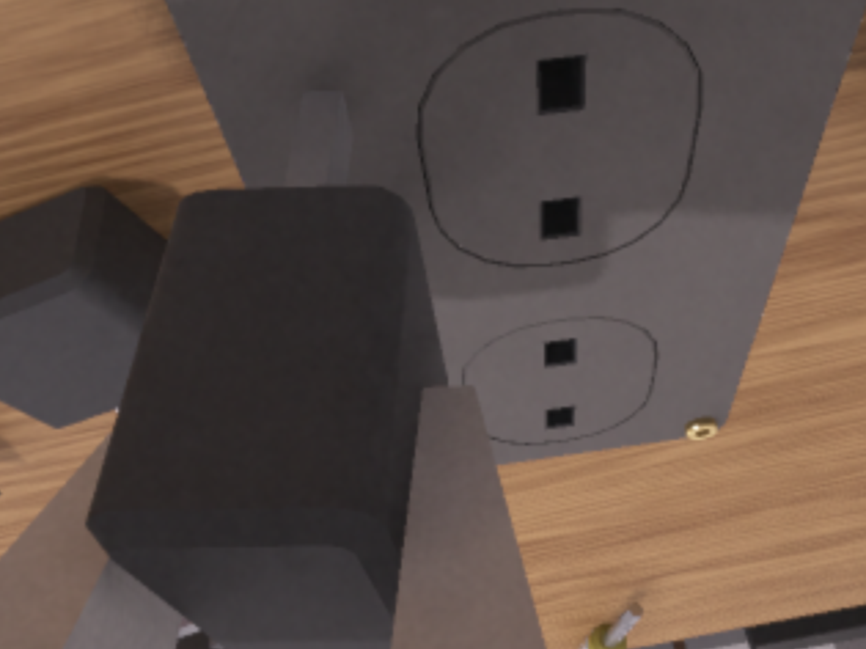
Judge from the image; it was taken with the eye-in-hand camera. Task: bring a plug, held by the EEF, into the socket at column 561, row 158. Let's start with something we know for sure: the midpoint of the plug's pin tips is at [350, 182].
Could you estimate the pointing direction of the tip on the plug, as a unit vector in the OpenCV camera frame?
[-0.01, -0.83, 0.56]

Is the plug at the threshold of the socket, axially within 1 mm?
Yes

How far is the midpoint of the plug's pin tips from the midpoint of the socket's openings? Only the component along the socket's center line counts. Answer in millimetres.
0 mm

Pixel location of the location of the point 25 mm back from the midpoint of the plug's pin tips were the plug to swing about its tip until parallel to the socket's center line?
[356, 360]

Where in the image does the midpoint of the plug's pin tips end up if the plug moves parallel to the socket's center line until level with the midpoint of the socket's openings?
[350, 179]

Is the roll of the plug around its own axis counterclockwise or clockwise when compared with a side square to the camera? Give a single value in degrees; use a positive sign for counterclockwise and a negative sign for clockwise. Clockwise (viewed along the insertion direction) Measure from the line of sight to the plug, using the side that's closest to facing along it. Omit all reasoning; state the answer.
17

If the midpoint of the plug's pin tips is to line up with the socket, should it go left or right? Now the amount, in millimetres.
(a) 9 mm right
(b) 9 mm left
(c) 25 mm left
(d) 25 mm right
d

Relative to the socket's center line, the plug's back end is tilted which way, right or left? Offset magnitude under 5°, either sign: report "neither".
Left

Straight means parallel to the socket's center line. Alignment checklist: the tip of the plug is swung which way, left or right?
right

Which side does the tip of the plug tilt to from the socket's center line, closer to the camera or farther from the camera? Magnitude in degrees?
0°
